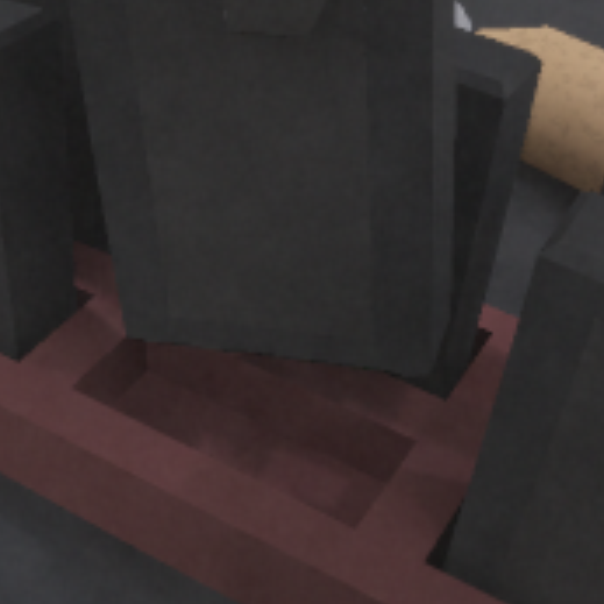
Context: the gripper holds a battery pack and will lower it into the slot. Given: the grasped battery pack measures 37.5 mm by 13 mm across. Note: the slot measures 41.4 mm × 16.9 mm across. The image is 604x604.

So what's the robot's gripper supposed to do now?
Swing the battery pack's rear end 8° to the right and 7° toward the viewer, pivoting on its leading end. Roll it 13° clockwise, as seen from its rear end. Move the battery pack 5.0 mm to the left and 4.4 mm toward the viewer. Then slide it straight in.
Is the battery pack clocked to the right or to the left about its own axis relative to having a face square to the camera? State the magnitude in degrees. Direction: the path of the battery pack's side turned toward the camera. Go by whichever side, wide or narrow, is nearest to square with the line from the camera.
left, 20°
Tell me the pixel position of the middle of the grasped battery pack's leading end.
(288, 333)
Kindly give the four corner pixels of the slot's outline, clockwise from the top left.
(70, 387), (146, 317), (417, 441), (355, 529)
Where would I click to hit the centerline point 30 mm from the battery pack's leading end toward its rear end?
(270, 103)
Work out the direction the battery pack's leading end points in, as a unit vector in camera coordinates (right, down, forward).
[0.07, 0.74, 0.67]
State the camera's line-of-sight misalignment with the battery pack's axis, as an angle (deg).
56°
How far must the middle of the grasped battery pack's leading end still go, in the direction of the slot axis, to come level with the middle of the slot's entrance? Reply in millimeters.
10.0 mm
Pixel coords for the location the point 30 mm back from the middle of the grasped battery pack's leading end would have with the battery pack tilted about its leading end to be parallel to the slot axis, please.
(310, 118)
